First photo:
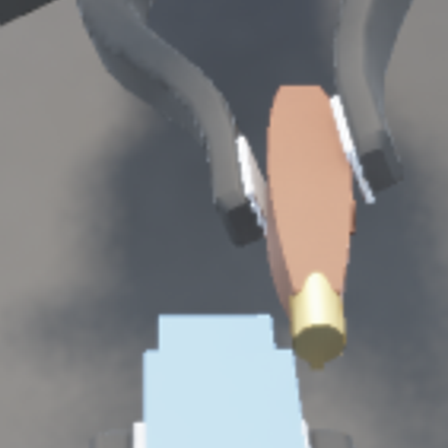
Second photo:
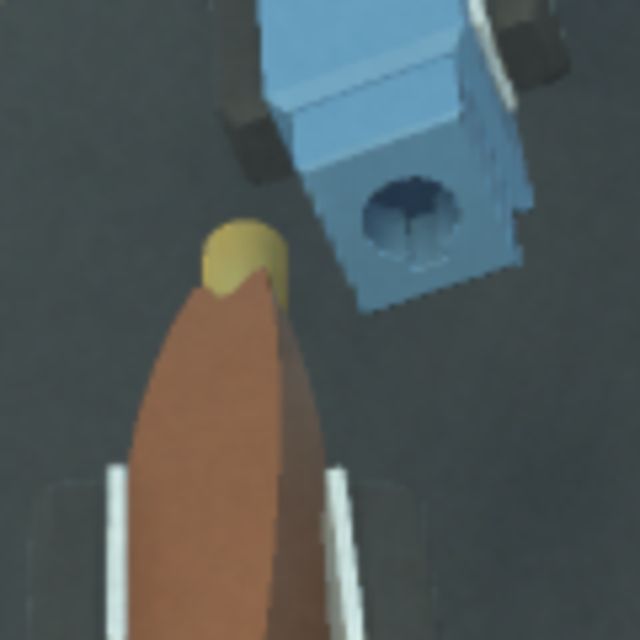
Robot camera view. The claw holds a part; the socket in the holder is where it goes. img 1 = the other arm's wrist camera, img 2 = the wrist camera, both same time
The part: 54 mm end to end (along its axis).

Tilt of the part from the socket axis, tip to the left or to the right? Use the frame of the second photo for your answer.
Right
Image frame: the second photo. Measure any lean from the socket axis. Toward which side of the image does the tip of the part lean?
Right
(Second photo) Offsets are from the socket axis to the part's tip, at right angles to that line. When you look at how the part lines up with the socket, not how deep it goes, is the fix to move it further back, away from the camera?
No
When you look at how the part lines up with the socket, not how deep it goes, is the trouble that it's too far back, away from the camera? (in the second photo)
Yes
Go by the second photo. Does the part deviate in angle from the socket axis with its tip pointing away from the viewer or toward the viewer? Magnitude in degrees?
Away, 1°
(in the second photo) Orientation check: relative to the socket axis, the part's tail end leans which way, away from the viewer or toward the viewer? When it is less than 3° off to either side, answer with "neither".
neither
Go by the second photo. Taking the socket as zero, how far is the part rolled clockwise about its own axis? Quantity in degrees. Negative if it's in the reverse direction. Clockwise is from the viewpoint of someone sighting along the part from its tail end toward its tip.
+1
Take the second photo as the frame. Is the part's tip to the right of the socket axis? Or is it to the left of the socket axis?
Left
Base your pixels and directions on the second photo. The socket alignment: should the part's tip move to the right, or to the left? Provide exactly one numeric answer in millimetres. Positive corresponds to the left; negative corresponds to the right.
-11.7
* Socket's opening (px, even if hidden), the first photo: (212, 364)
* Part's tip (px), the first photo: (319, 343)
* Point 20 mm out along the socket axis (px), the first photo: (206, 264)
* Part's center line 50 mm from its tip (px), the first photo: (299, 115)
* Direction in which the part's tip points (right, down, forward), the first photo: [-0.08, 0.69, -0.72]
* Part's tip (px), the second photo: (245, 253)
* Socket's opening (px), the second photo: (410, 218)
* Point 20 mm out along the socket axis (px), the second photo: (436, 395)
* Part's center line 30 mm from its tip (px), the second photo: (229, 532)
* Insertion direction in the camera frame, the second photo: [0.04, -0.65, 0.76]
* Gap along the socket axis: 0.6 mm
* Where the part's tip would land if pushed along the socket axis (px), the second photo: (245, 248)
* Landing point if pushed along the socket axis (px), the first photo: (319, 347)
